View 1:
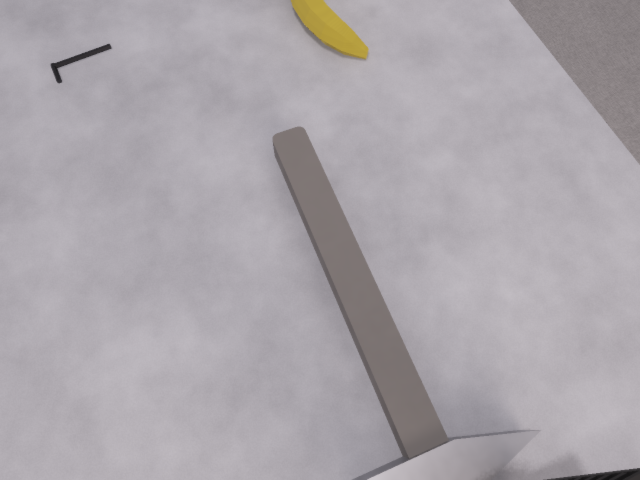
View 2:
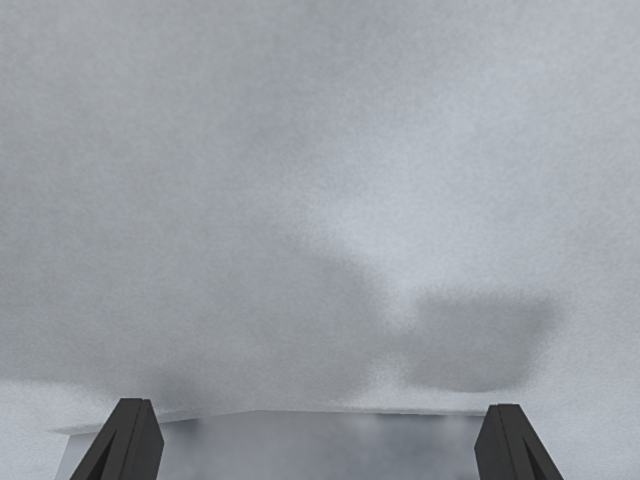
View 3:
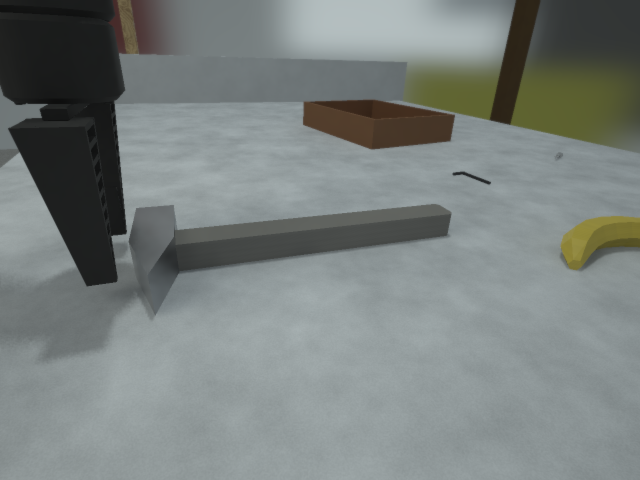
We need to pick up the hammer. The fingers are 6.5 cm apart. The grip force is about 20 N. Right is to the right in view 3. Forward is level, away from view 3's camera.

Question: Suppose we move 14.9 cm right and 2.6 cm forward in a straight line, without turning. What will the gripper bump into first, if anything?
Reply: The hammer
